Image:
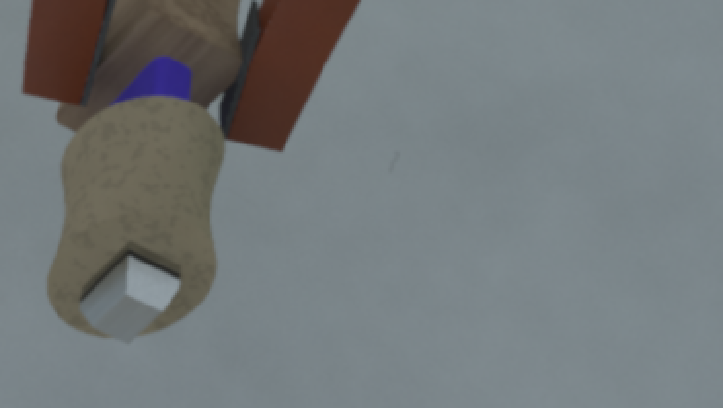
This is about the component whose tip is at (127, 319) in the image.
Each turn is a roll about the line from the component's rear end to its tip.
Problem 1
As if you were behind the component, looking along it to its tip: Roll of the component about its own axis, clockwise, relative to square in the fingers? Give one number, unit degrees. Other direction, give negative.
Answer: -19
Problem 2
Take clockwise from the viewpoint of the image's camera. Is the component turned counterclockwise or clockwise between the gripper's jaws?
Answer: Clockwise
